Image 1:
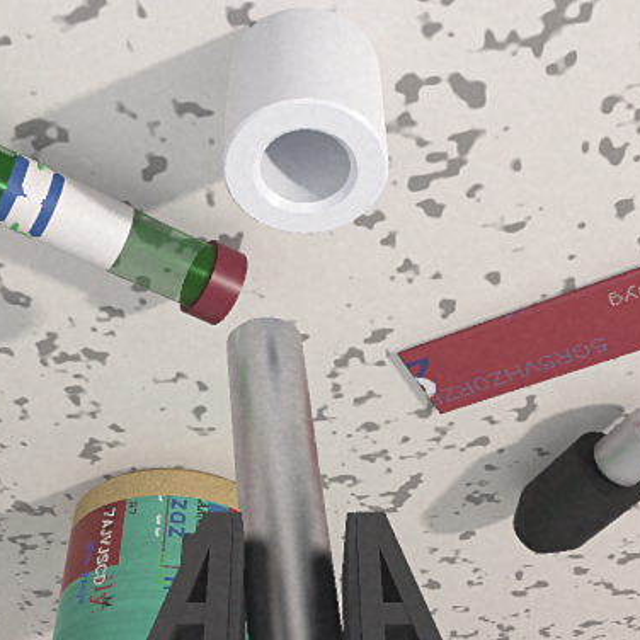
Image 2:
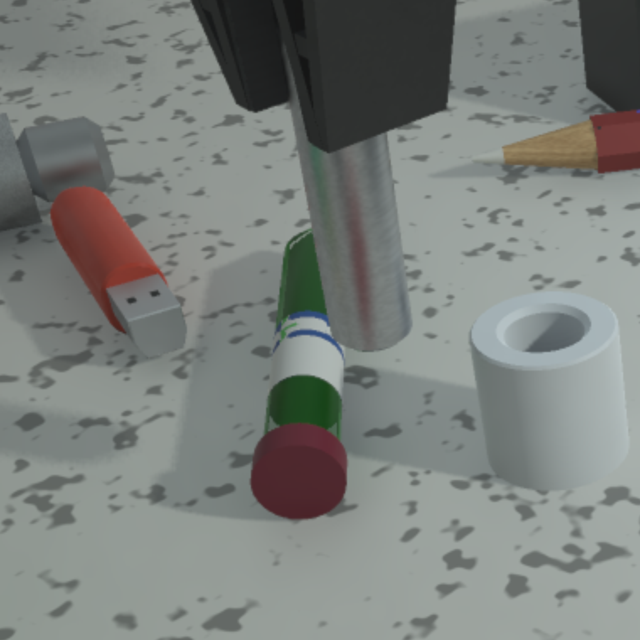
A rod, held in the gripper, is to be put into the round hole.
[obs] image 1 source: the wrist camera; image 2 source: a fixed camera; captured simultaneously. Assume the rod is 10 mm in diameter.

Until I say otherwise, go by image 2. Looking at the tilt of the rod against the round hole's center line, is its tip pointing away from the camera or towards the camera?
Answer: away
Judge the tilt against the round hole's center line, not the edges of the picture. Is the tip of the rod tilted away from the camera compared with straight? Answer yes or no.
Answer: yes
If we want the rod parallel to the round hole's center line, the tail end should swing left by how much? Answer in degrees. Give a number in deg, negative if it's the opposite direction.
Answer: +2.3
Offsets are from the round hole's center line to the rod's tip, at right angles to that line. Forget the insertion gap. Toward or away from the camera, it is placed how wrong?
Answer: Too much toward the camera
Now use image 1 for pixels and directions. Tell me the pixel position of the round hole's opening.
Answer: (305, 172)
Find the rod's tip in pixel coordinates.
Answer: (263, 337)
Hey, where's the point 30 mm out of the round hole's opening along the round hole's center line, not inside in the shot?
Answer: (307, 361)
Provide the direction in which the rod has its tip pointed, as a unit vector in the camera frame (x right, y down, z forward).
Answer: [-0.10, -0.77, 0.63]
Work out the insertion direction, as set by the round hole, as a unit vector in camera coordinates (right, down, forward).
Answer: [0.00, -0.77, 0.64]
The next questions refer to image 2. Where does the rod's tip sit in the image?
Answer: (372, 332)
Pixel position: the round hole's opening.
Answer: (543, 327)
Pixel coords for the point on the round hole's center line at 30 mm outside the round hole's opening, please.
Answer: (517, 116)
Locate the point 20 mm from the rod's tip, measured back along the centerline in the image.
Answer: (350, 193)
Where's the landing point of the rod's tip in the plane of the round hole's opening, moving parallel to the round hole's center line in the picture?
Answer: (381, 377)
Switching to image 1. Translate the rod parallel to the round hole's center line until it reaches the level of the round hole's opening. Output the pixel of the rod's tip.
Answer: (264, 301)
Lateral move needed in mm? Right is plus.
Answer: 5.0 mm
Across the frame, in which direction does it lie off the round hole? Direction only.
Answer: left
